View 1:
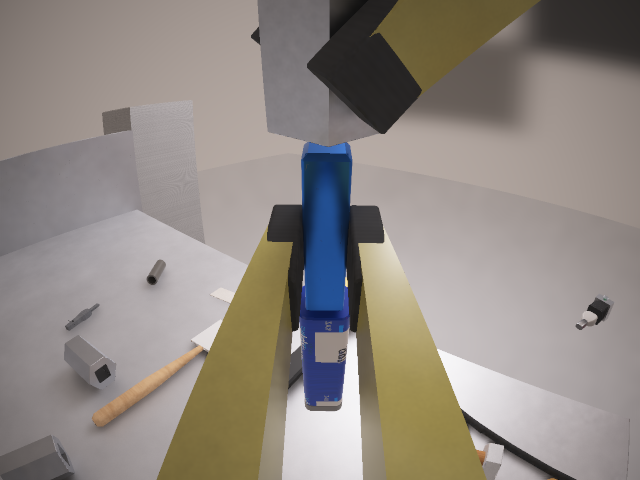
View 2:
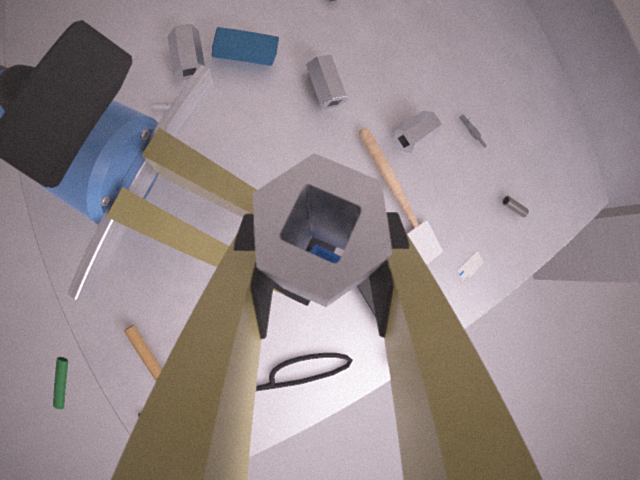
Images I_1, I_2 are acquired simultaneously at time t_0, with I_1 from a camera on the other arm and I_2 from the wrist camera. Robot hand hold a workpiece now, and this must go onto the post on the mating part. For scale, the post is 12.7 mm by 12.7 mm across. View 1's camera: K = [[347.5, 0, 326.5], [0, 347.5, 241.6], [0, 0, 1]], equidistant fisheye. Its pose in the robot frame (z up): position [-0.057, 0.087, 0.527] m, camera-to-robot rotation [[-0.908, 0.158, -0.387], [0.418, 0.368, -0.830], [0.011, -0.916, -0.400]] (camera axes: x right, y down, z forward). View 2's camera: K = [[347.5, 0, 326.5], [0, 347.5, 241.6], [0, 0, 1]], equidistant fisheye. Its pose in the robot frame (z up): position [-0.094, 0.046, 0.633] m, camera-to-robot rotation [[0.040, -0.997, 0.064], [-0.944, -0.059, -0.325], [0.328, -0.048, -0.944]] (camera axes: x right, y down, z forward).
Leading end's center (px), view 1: [327, 117]
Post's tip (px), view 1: [326, 146]
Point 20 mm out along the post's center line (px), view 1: [328, 70]
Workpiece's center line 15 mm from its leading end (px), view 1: [327, 58]
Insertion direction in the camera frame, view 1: [-0.01, 0.81, 0.59]
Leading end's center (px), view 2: [321, 261]
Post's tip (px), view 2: [323, 266]
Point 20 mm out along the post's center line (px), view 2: [332, 261]
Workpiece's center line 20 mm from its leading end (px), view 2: [321, 249]
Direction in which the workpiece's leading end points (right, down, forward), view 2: [-0.01, 0.22, 0.98]
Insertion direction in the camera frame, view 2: [-0.14, 0.15, 0.98]
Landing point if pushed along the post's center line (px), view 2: [318, 263]
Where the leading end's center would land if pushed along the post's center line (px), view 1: [326, 149]
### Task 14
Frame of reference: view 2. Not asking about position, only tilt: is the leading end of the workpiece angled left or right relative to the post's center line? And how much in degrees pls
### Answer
7 degrees right
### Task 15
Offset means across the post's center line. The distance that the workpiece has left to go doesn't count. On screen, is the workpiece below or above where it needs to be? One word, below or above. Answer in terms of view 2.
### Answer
above
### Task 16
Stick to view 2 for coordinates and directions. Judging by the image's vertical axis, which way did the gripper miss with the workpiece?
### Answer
Up
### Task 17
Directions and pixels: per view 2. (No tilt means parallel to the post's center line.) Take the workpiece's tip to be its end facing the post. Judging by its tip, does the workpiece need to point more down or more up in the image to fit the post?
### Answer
up
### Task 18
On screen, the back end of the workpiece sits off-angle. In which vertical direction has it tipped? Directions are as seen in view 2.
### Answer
Up
